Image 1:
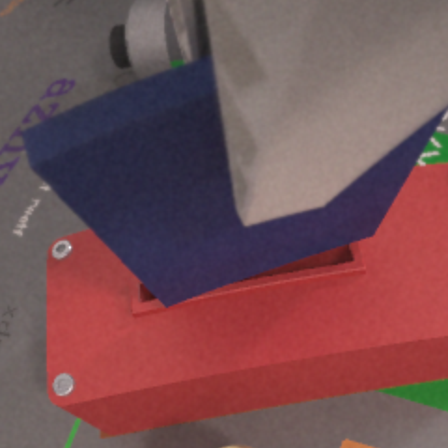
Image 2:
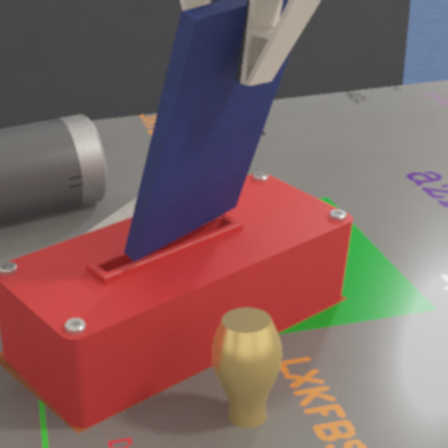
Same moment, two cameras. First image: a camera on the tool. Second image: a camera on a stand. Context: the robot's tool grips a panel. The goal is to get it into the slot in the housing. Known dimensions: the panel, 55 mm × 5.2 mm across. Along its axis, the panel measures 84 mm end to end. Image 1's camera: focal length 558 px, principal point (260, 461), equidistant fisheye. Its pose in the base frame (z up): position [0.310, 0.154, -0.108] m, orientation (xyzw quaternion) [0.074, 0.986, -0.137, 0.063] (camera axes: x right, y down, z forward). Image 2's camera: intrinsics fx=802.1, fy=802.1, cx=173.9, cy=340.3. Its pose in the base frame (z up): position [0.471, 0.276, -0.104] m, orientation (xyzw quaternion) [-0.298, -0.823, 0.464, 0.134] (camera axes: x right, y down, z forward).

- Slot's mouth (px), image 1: (243, 270)
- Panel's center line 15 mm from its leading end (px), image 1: (267, 242)
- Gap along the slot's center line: 3.3 mm
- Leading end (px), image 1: (267, 260)
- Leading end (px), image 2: (182, 229)
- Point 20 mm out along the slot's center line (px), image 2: (167, 190)

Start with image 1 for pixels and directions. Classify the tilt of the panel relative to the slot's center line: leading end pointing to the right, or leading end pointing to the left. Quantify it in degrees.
3° left

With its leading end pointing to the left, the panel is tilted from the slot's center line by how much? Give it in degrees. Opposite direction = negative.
3
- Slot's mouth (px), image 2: (167, 242)

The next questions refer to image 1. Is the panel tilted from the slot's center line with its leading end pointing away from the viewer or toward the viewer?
Away

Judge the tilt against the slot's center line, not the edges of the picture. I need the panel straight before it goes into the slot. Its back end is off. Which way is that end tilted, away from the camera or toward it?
Toward the camera.

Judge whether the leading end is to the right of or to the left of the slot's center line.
Right

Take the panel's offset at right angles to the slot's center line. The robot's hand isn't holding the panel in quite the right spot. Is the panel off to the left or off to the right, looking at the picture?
It's off to the right.
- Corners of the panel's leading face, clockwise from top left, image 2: (123, 253), (225, 200), (235, 207), (134, 262)
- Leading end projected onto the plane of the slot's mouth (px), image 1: (268, 266)
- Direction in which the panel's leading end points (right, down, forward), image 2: [-0.22, 0.68, 0.70]
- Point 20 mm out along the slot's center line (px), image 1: (229, 227)
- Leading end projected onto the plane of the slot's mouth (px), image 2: (182, 237)

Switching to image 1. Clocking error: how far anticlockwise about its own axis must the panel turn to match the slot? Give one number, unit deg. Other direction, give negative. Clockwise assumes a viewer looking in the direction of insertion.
-11

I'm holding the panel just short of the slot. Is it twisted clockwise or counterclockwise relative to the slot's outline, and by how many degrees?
Counterclockwise, 11 degrees.
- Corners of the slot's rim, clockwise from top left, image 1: (138, 283), (348, 242), (353, 260), (140, 302)
